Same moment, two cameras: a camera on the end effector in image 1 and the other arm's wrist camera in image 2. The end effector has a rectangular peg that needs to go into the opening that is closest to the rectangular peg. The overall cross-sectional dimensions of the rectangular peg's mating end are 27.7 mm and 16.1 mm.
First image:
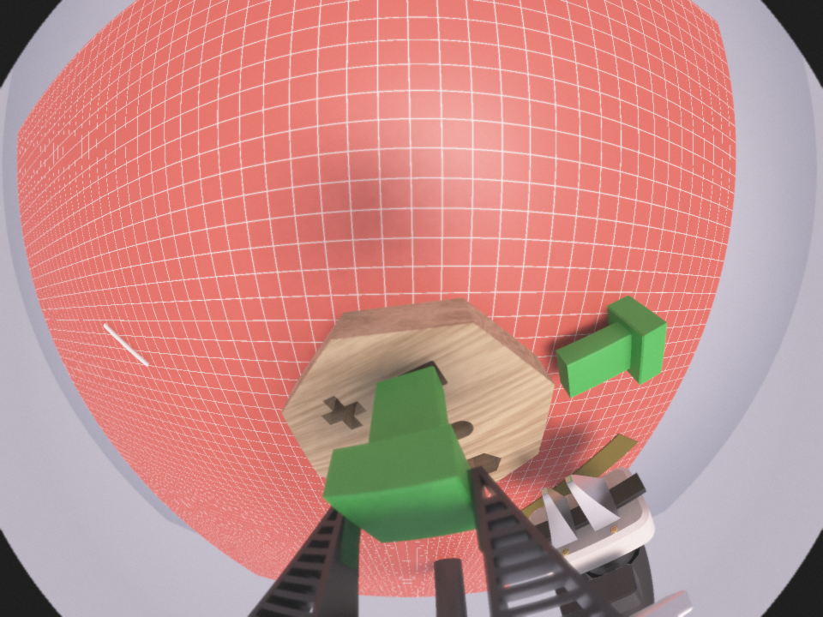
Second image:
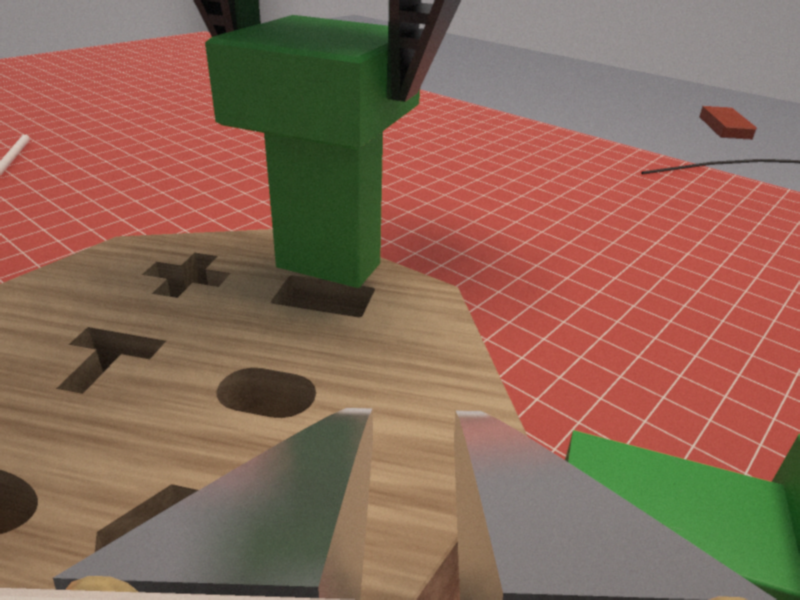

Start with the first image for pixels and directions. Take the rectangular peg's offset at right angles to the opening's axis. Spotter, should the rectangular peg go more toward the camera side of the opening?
No
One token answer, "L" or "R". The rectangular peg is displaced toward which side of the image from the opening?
L
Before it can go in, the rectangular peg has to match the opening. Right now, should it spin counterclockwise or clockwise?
counterclockwise
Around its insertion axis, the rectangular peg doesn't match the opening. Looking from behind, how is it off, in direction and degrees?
Clockwise by 9.3°
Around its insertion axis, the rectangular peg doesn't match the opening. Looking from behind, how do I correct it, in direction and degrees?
Counter-clockwise by 9.3°
